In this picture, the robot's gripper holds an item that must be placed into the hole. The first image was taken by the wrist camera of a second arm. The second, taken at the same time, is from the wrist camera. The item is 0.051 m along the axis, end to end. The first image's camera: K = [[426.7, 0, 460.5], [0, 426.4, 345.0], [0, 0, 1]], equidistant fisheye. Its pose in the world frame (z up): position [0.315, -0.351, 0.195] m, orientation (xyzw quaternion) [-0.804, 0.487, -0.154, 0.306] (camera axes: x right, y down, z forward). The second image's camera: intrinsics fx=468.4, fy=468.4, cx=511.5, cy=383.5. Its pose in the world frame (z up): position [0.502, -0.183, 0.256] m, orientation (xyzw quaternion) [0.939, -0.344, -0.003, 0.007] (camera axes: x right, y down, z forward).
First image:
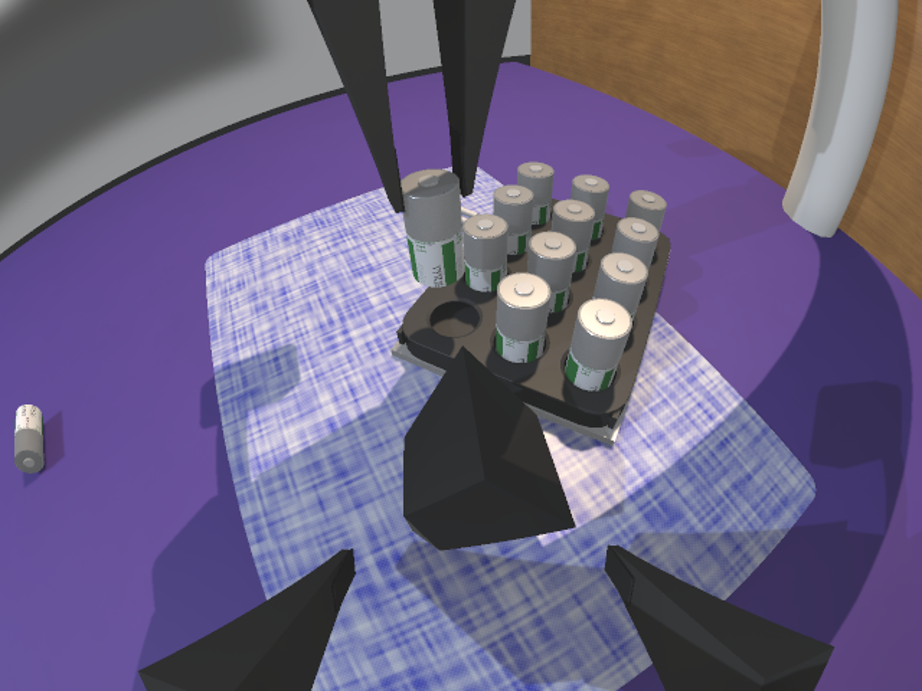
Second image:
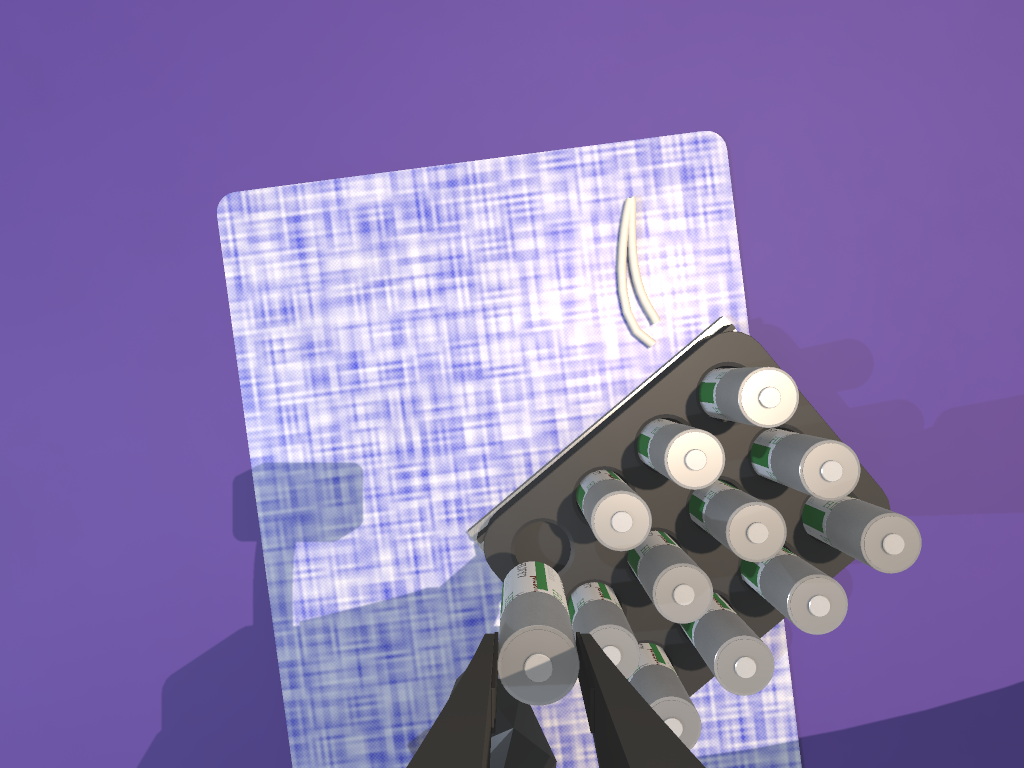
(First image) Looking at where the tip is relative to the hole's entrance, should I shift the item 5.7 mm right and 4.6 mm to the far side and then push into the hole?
Yes. It's already straight, so go ahead.
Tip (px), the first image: (438, 270)
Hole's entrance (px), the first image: (454, 316)
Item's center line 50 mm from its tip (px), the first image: (428, 182)
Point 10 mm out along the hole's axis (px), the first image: (453, 304)
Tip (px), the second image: (532, 591)
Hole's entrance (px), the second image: (542, 550)
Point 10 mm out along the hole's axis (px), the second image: (544, 557)
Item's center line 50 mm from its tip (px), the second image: (538, 666)
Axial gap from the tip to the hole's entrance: 39.4 mm
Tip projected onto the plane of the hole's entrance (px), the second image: (529, 555)
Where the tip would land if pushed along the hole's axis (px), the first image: (444, 323)
